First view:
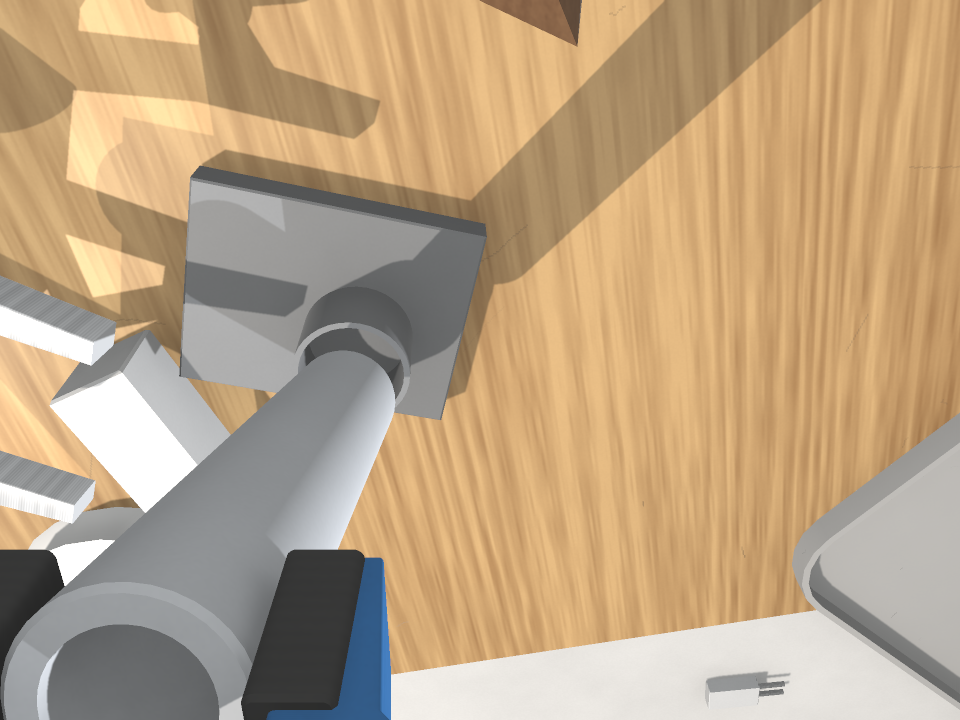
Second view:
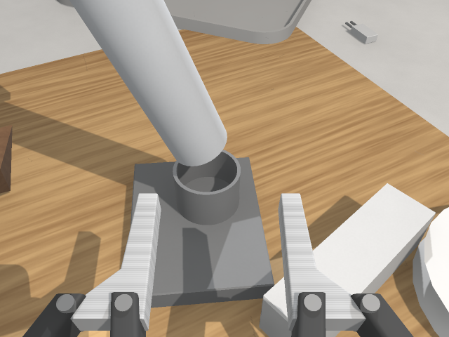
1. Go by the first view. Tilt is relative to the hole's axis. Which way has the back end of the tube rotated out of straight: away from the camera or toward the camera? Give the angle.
Toward the camera, 19°

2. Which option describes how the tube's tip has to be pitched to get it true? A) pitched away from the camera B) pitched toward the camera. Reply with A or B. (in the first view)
B

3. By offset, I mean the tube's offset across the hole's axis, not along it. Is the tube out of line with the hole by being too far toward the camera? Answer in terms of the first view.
Yes

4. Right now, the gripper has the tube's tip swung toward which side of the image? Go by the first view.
Right

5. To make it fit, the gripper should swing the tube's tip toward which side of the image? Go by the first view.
Left
